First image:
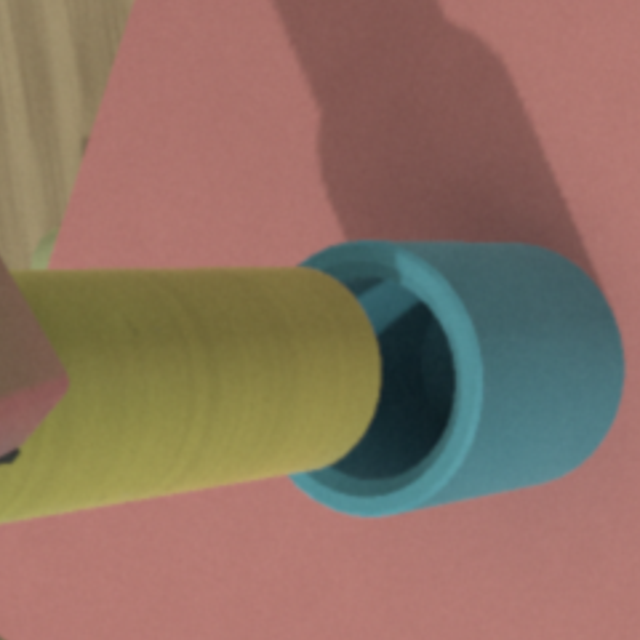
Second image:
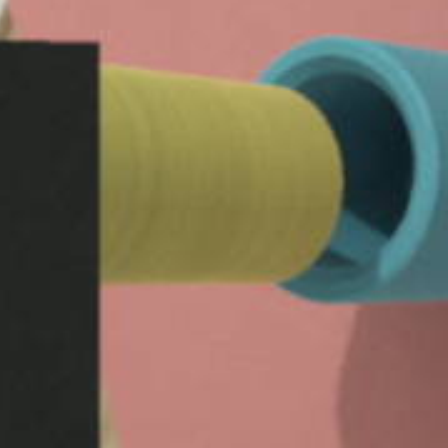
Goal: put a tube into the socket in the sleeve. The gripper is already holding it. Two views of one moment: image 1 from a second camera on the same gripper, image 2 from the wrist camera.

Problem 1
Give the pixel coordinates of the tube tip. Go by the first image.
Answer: [293, 368]
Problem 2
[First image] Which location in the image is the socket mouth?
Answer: [359, 379]
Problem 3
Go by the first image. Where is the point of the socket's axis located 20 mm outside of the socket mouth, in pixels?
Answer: [195, 394]
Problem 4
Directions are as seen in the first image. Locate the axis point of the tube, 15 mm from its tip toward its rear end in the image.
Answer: [163, 380]
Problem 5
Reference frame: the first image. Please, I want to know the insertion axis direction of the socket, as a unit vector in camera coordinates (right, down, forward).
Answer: [0.56, -0.04, 0.83]
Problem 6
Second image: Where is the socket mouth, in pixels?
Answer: [324, 169]
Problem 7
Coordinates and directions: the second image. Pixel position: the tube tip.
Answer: [263, 184]
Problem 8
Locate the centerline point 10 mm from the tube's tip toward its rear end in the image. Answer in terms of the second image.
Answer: [173, 179]
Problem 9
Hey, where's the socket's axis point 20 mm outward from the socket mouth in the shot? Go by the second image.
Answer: [147, 158]
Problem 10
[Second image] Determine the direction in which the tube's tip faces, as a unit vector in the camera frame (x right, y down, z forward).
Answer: [0.66, 0.09, 0.75]
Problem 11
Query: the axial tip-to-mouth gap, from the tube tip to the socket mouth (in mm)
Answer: 7.3
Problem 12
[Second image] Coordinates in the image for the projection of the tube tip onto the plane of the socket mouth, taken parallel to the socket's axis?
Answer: [323, 187]
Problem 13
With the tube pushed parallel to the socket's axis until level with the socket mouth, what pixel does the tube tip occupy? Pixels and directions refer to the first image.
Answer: [348, 364]
